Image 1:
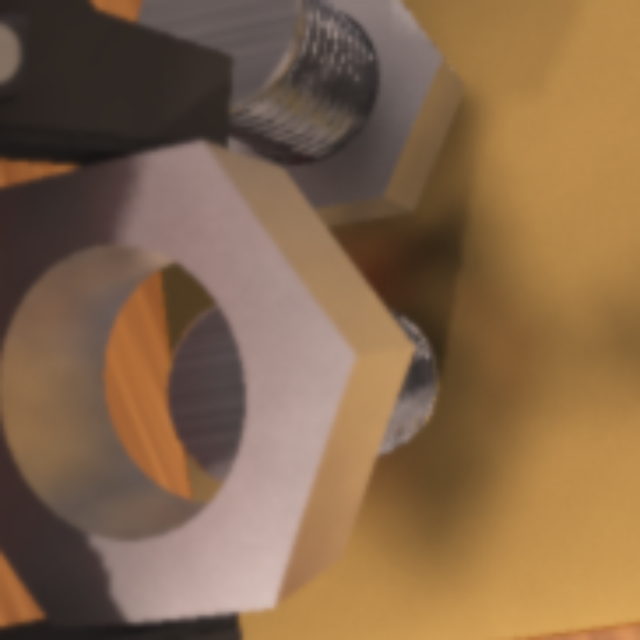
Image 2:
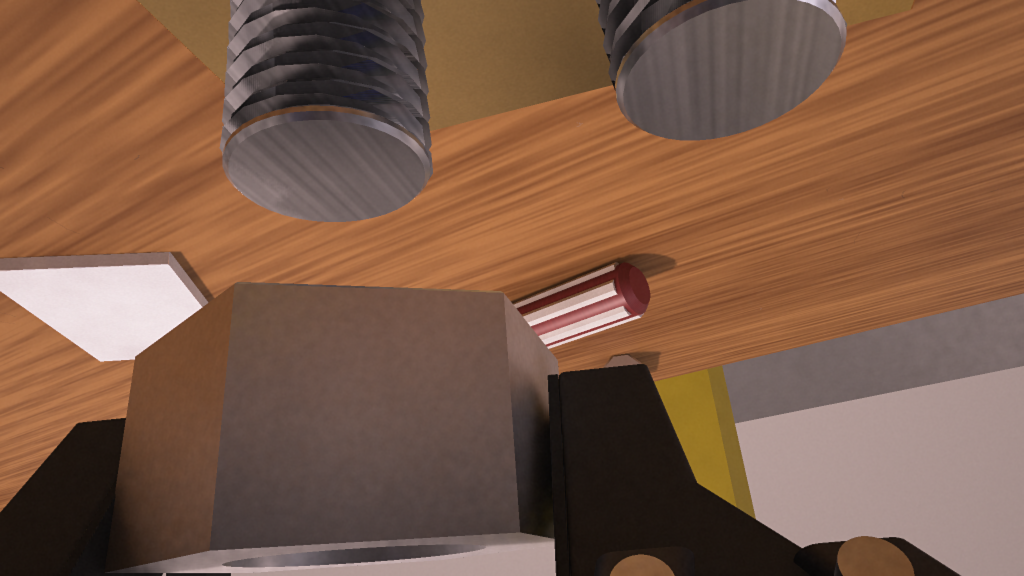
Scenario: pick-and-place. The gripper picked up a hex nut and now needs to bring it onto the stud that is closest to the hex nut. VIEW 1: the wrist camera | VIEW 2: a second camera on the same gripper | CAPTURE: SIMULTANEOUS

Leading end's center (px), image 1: (209, 379)
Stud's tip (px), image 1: (249, 394)
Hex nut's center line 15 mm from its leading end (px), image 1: (143, 389)
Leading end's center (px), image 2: (362, 355)
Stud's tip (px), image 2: (330, 177)
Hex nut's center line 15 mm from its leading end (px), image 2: (360, 499)
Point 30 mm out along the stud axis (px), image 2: (329, 437)
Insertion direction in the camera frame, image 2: [-0.10, -0.92, 0.38]
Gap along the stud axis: 21 mm
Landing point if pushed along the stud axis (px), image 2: (359, 189)
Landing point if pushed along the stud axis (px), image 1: (277, 374)
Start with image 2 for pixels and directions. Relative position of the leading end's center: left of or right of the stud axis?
Right
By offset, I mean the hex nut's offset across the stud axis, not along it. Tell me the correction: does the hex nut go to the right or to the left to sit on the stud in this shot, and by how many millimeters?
To the left, 3 millimeters
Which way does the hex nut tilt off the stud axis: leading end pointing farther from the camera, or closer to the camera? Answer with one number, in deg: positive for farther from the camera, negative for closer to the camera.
+0.1
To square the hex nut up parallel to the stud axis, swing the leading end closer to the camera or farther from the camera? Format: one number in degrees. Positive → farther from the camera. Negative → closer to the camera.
-0.1
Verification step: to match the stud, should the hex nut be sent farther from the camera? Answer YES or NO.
NO
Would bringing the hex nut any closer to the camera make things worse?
No
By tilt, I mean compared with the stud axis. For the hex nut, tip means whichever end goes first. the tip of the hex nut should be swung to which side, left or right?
left
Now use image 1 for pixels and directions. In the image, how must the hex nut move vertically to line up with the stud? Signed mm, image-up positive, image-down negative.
-2 mm
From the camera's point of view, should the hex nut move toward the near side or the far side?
Toward the far side.
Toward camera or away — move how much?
4 mm away from the camera.
